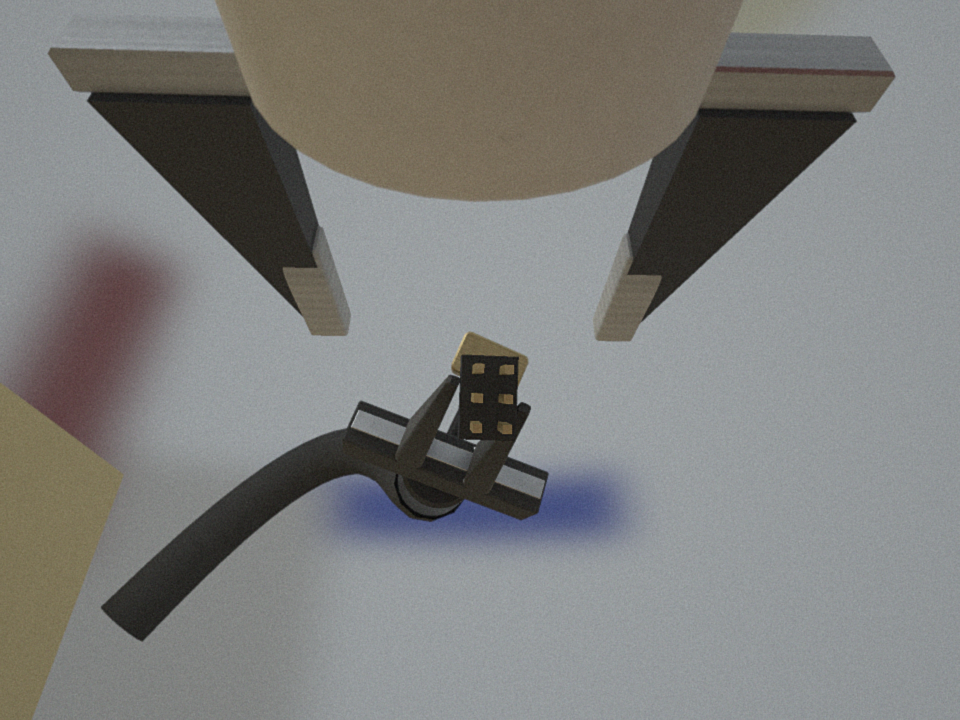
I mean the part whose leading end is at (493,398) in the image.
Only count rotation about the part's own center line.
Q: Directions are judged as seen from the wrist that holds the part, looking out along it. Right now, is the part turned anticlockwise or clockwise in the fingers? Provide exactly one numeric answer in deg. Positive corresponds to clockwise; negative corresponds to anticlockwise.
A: 19
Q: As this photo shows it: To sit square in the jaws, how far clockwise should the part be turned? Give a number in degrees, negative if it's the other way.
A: 19
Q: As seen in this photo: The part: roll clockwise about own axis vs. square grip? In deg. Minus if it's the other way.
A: -19
